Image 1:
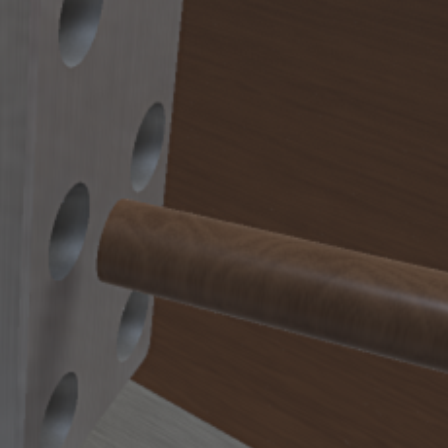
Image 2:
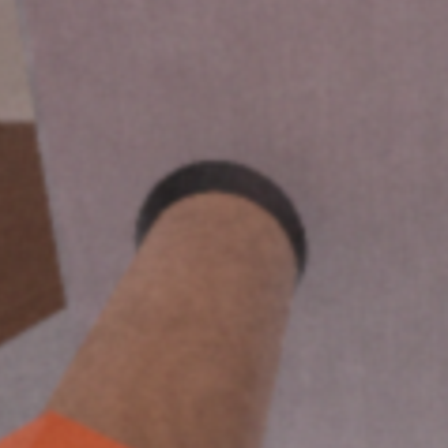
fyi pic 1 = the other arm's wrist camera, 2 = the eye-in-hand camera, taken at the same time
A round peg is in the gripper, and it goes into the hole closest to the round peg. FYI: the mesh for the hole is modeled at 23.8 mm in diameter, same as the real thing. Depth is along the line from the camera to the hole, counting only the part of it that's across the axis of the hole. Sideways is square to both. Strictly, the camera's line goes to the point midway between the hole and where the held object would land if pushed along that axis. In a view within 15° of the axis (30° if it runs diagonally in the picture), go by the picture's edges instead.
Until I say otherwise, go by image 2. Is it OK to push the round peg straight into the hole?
Yes. It's lined up and straight, so slide it straight in.
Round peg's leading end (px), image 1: (113, 240)
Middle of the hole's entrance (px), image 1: (69, 232)
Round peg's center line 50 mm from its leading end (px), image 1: (336, 295)
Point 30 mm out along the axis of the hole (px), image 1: (194, 263)
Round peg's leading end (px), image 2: (219, 270)
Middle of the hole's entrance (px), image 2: (221, 247)
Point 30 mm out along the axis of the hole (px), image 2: (192, 319)
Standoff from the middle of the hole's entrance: 10.5 mm
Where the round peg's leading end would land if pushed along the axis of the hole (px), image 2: (228, 247)
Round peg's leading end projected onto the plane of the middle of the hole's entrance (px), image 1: (71, 230)
